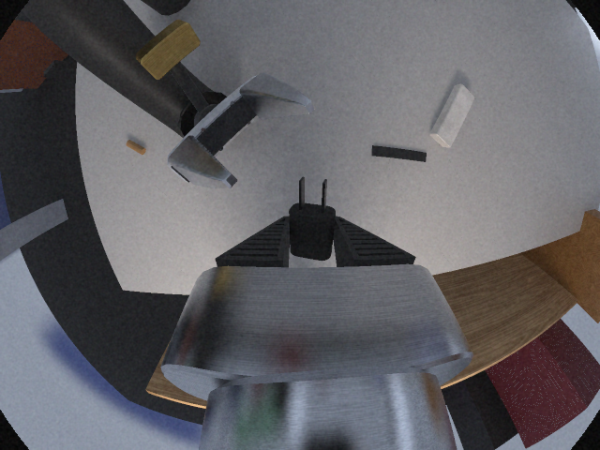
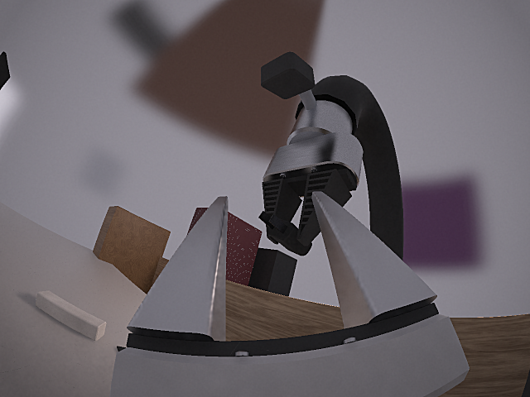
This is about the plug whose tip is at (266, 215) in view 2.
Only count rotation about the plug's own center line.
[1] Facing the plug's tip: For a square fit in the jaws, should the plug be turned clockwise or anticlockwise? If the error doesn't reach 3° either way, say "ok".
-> Anticlockwise
